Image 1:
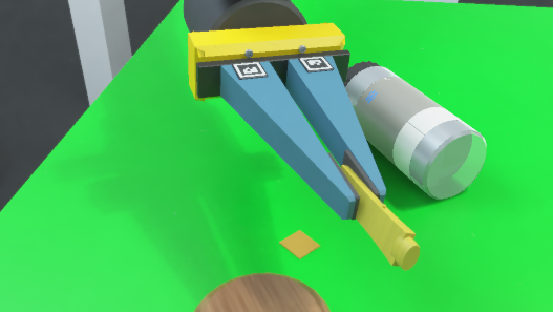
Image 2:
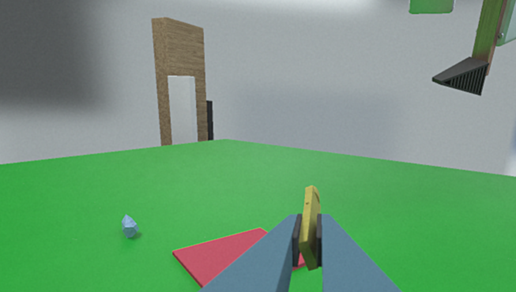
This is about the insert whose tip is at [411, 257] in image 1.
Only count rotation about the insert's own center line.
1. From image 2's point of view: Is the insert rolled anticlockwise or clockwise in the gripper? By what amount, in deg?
19° anticlockwise
